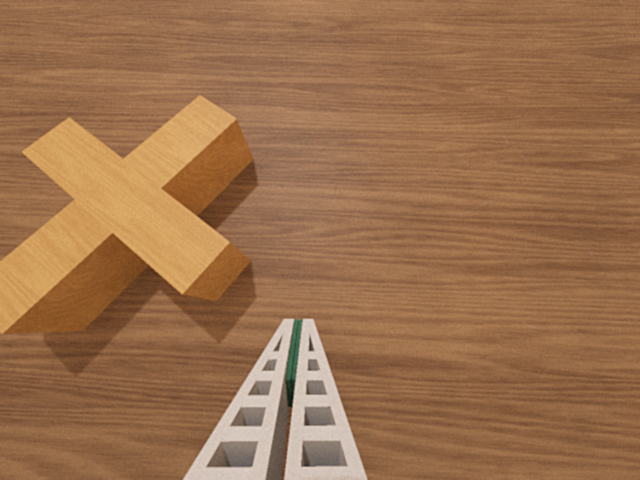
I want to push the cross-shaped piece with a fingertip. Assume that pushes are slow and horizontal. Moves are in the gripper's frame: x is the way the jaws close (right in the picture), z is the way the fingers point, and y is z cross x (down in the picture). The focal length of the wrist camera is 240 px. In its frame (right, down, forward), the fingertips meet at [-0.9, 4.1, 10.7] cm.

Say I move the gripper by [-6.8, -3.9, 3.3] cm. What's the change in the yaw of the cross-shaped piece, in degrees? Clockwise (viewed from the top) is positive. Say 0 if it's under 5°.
0
